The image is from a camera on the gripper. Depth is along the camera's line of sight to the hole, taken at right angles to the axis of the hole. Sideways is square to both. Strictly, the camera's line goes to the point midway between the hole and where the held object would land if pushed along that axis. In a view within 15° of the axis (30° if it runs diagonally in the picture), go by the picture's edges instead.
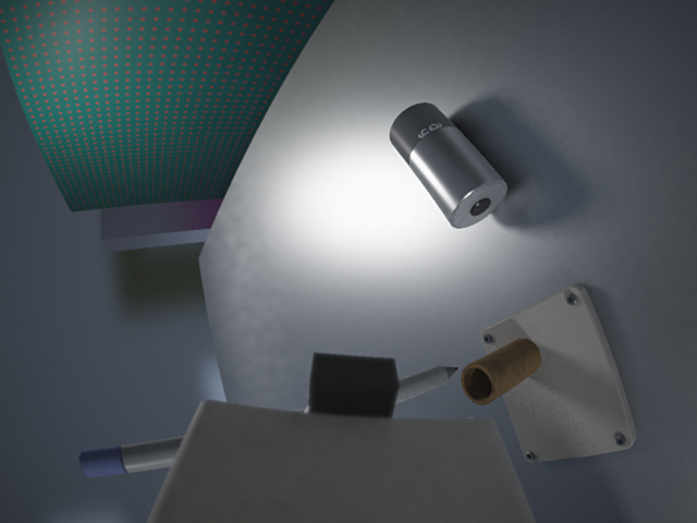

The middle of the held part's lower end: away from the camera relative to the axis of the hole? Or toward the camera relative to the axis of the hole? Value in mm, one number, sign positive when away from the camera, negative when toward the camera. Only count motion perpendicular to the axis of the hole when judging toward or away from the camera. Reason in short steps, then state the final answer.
Leading end at (457, 368), hole at (477, 384)
Gap along the axis ≈ 1.5 mm
Pushed straight in, it lands at (460, 366)
Its miss has a component of 7.9 px away from the camera
Scale that way ≈ 1.72 px/mm
Offset = 7.9 / 1.72 = 4.6 mm
Final answer: 4.6
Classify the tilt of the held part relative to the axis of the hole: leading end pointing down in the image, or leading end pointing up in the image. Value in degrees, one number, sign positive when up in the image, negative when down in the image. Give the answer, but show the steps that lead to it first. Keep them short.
Leading end at (457, 368)
50 mm back along its center line: (354, 406)
If it were straight, that would be at (357, 410)
The difference has a component of 5.2 px up in the image
At about 2.89 px/mm, that's 5.2 / 2.89 = 1.8 mm
Its tail end leans asin(1.8 / 50) = 2° that way, so its leading end points down in the image
Final answer: -2
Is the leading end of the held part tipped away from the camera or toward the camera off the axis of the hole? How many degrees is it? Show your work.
Leading end at (457, 368)
50 mm back along its center line: (354, 406)
If it were straight, that would be at (357, 410)
The difference has a component of 1.4 px away from the camera
At about 1.34 px/mm, that's 1.4 / 1.34 = 1.0 mm
Its tail end leans asin(1.0 / 50) = 1° that way, so its leading end points toward the camera
Final answer: 1 degree toward
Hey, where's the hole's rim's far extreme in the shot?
(465, 390)
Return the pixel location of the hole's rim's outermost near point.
(489, 378)
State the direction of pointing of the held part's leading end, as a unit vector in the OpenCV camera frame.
[0.86, -0.09, 0.49]
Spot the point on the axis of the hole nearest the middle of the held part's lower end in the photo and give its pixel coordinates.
(475, 385)
